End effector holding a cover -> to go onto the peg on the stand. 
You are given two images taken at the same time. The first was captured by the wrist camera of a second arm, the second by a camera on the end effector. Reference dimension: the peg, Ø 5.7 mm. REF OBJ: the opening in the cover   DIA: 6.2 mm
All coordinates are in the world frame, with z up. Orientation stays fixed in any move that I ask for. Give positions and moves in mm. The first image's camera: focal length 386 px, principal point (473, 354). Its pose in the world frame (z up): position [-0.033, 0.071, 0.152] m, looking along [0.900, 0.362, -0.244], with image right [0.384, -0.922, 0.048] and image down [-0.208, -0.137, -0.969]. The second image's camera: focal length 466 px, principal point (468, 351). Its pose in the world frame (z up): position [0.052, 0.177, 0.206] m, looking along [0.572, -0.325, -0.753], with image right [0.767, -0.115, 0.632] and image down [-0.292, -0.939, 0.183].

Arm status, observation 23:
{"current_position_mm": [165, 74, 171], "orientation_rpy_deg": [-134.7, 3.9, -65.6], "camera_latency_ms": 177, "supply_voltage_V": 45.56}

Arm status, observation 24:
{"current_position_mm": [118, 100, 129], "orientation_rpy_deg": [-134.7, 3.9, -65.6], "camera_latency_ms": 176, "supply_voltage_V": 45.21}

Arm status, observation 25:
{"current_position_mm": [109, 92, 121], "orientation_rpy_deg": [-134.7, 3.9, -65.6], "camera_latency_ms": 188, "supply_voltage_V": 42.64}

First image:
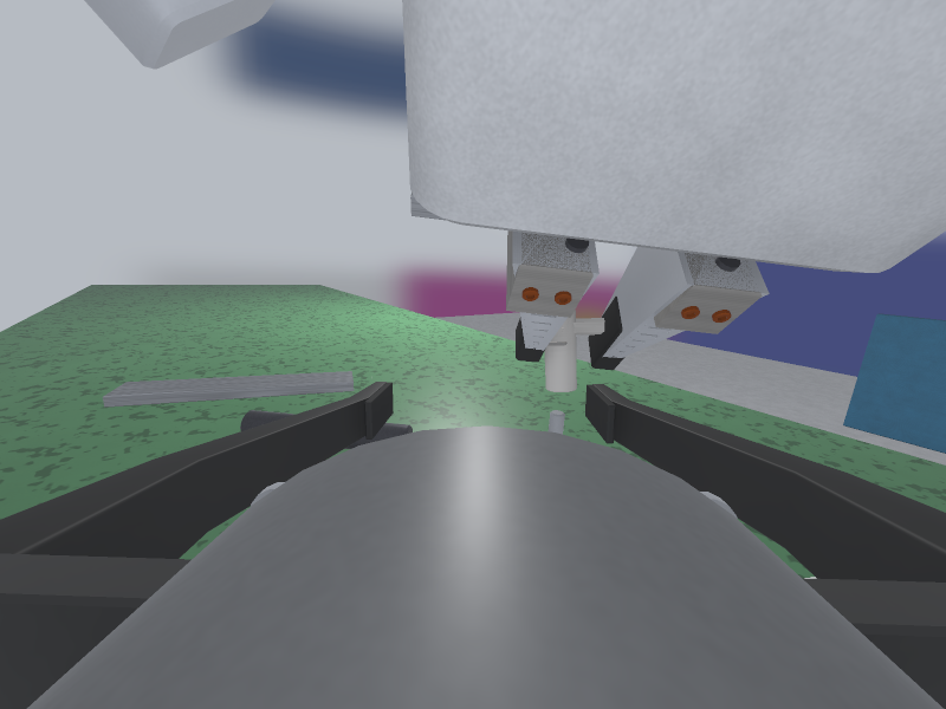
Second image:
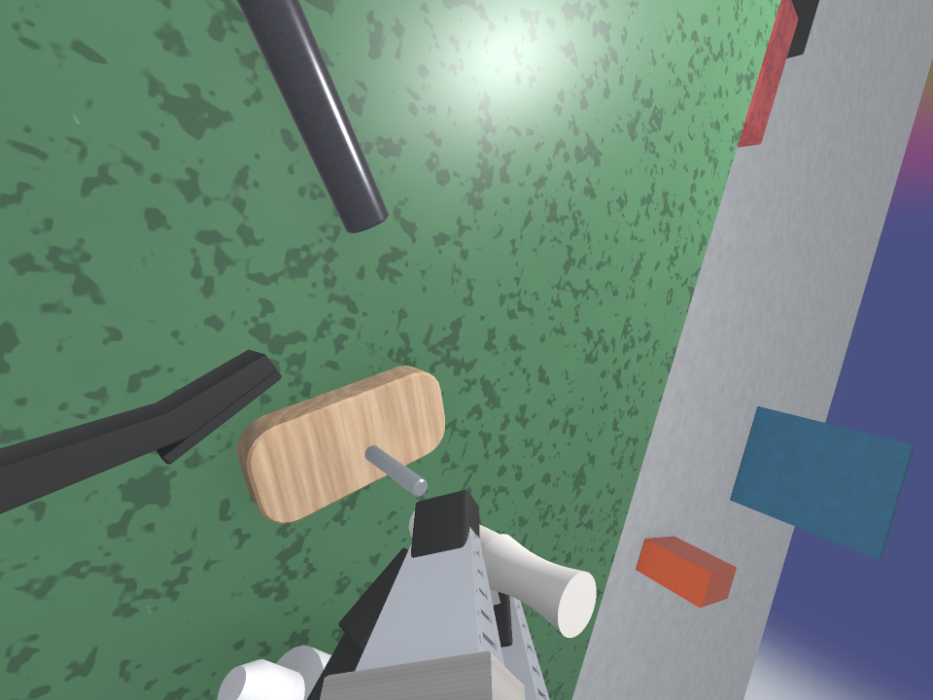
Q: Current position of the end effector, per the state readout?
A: [109, 92, 121]
